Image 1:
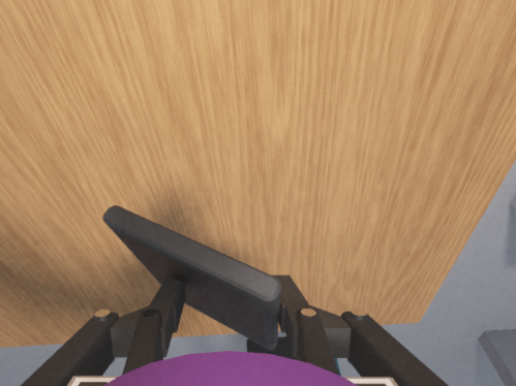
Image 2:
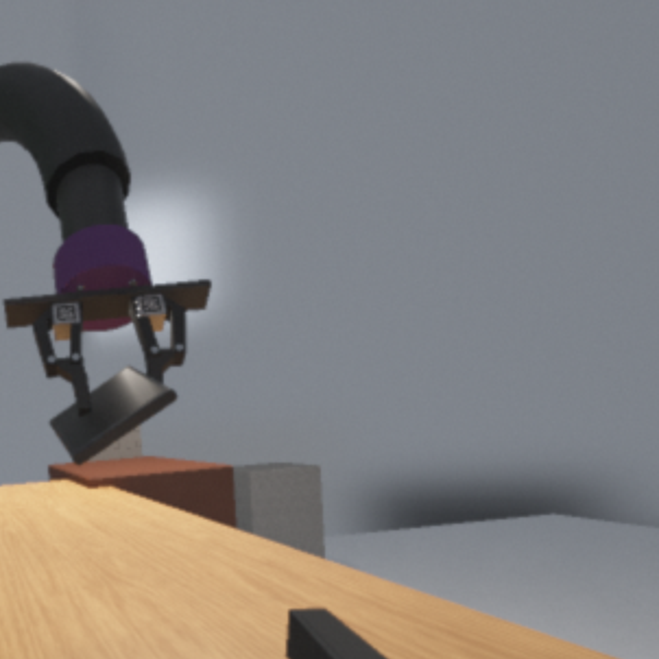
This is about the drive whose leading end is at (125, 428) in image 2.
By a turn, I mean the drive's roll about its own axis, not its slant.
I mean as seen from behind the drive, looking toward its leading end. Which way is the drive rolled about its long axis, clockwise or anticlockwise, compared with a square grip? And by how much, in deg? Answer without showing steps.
29° clockwise

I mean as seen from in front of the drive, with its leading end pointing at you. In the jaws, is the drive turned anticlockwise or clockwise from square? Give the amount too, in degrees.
29° anticlockwise
